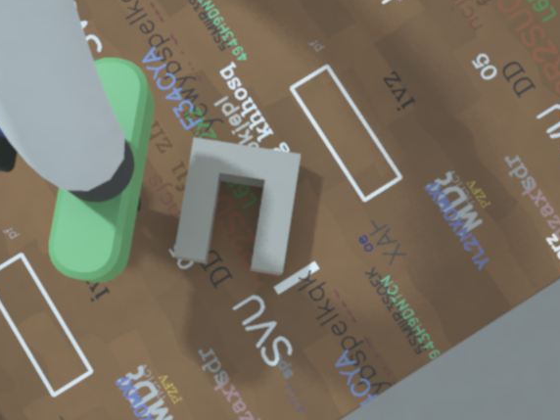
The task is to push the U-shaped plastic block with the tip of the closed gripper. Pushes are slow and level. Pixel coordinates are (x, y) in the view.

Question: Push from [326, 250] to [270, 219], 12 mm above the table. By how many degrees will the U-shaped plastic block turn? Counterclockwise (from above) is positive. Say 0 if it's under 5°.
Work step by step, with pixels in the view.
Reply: In the view, it goes mostly left.
The center of mass is at [238, 200].
The push's line passes through the center of mass.
Pushing left, through the center of mass, slides it with almost no turn.
Answer: 0
